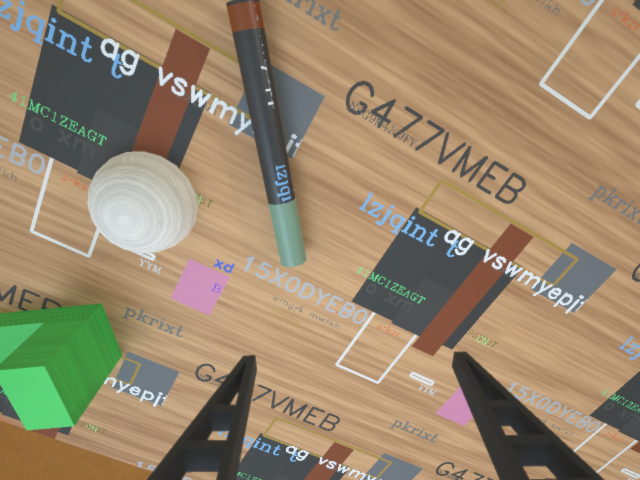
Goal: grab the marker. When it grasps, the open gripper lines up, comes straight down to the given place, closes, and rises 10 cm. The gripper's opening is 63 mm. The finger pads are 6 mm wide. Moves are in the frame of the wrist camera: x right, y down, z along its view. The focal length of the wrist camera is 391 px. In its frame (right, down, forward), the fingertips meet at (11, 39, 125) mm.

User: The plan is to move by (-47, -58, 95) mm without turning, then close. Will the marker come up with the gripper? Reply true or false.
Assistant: false

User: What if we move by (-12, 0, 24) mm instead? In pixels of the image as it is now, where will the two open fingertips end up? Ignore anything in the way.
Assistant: (234, 343) and (399, 340)

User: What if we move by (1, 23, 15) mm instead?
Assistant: (266, 414) and (441, 411)

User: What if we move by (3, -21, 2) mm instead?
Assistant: (265, 294) and (458, 291)

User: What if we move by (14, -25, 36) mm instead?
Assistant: (305, 275) and (457, 272)
